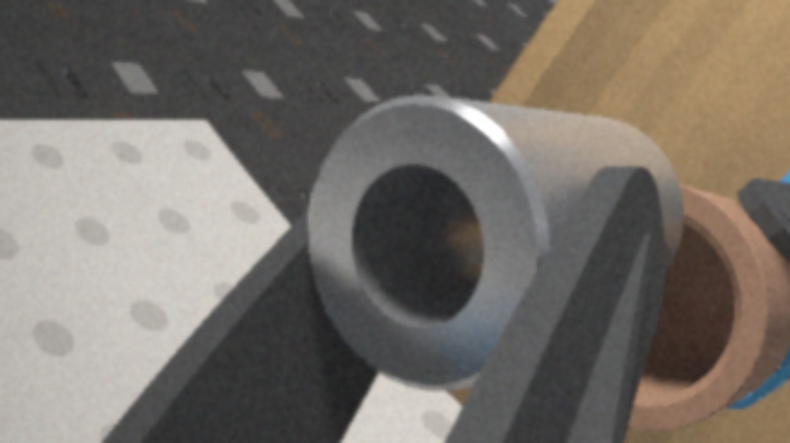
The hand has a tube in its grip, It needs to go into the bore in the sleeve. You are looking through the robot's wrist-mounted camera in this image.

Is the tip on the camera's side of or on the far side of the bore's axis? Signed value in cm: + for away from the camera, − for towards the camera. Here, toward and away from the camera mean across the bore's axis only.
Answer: 0.05

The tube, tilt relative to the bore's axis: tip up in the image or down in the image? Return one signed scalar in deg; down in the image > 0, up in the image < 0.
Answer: -7.1

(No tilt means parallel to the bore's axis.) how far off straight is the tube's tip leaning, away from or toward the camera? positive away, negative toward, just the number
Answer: +4.7°
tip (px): (593, 212)
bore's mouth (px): (645, 306)
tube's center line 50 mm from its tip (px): (465, 236)
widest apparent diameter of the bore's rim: 182 px
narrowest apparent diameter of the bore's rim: 166 px
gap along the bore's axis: 2.56 cm
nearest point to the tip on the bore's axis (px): (595, 311)
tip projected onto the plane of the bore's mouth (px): (644, 220)
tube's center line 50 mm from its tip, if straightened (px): (439, 187)
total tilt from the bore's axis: 8.6°
